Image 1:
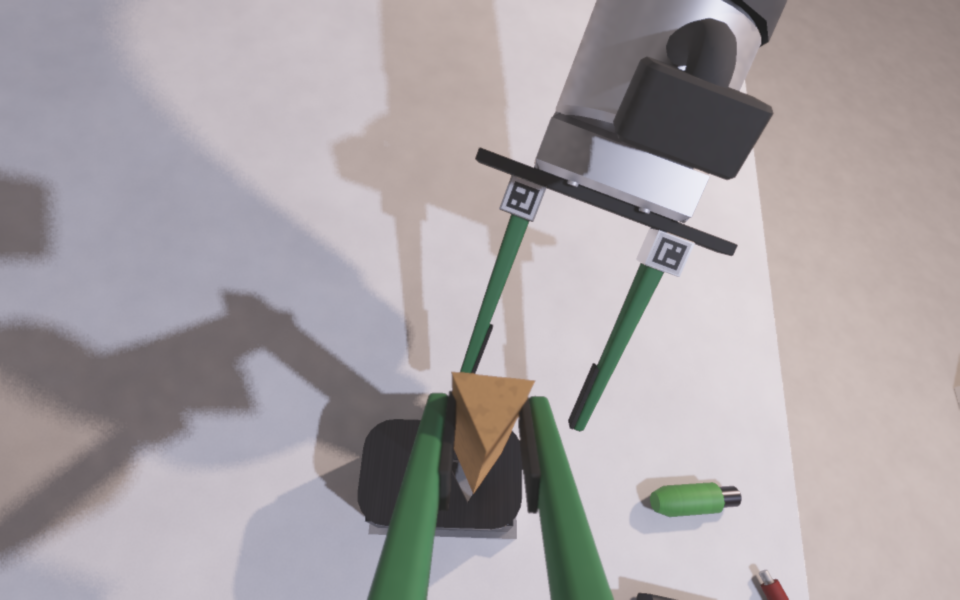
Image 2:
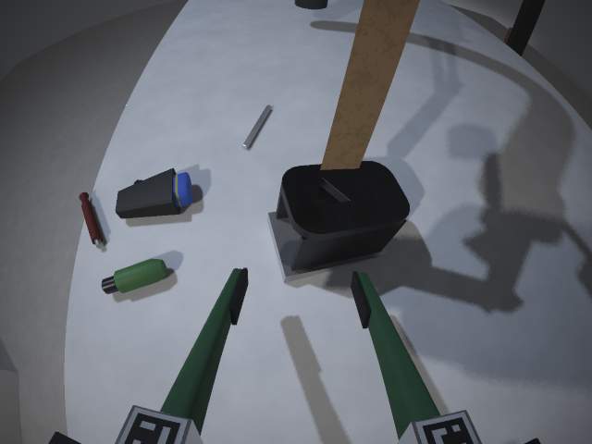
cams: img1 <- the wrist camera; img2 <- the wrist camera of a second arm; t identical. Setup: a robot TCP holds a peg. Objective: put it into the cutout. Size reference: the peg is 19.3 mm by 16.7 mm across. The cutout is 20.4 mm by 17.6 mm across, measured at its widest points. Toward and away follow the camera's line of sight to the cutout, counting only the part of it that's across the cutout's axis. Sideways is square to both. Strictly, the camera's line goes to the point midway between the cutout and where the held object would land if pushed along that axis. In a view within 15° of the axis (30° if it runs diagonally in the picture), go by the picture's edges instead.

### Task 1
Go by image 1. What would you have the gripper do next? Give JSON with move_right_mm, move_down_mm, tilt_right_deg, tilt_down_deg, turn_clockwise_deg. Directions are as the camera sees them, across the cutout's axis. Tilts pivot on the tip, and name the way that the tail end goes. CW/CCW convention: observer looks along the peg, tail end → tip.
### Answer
{"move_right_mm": -2.8, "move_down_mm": -0.6, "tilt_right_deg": -1, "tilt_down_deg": -2, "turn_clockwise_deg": -4}
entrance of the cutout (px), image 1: [468, 473]
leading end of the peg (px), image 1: [476, 464]
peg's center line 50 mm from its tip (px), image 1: [481, 443]
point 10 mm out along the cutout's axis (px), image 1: [468, 469]
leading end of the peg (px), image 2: [336, 160]
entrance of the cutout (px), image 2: [329, 194]
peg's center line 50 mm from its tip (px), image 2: [365, 63]
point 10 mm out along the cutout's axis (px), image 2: [334, 181]
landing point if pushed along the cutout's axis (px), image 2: [324, 193]
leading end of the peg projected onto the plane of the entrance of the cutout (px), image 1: [475, 475]
